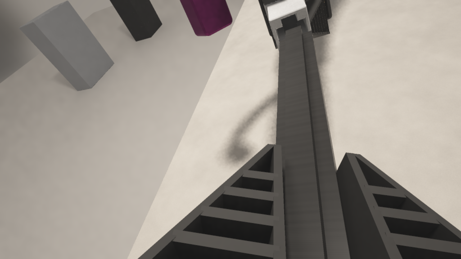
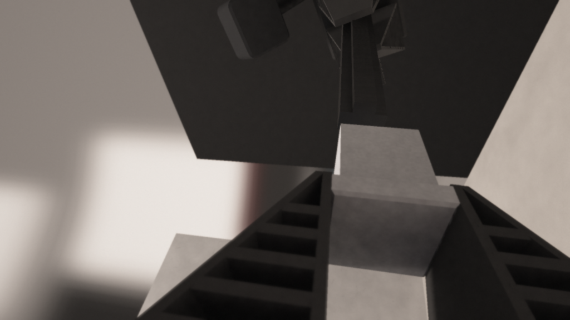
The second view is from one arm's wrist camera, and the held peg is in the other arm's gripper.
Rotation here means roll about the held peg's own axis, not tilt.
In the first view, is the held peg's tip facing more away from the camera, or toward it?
away

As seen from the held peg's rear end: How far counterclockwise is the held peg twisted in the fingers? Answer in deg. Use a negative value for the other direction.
24.4

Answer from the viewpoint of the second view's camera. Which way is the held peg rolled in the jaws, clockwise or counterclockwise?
clockwise

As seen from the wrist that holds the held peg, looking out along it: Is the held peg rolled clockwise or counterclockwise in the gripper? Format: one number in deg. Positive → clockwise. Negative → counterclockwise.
-24.4

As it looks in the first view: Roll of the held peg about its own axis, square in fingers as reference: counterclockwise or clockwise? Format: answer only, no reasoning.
counterclockwise
